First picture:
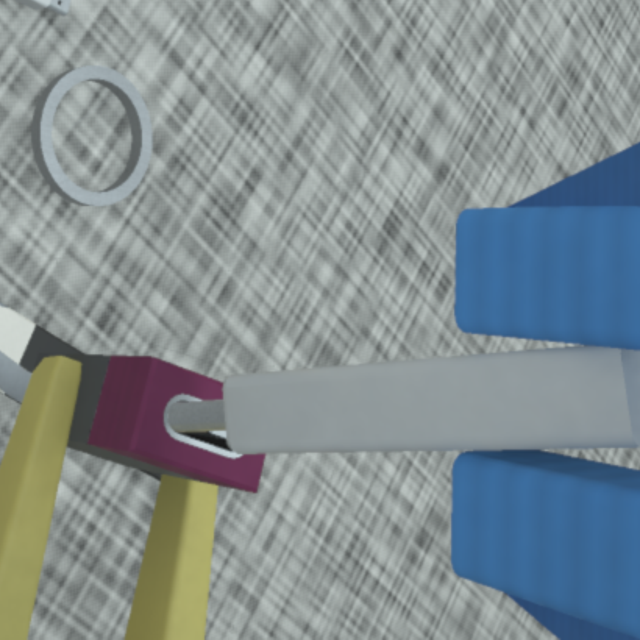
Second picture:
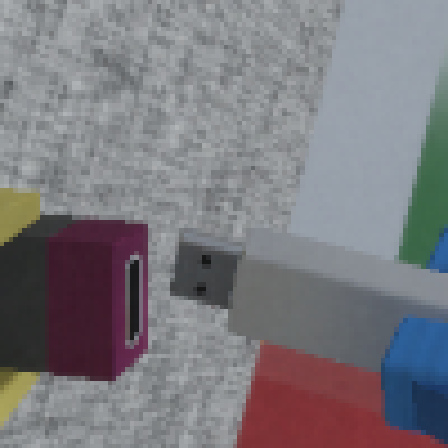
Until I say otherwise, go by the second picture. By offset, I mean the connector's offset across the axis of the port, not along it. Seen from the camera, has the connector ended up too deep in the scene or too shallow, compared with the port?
Too shallow

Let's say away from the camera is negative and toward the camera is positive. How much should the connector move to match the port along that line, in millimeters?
-1.7 mm

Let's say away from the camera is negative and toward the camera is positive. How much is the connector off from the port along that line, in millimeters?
+1.7 mm

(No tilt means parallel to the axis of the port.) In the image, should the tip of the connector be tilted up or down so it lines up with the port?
down

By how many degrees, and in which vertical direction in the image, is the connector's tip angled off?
9° up

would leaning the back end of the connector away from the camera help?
no

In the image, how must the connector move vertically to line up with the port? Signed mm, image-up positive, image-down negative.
-4.5 mm
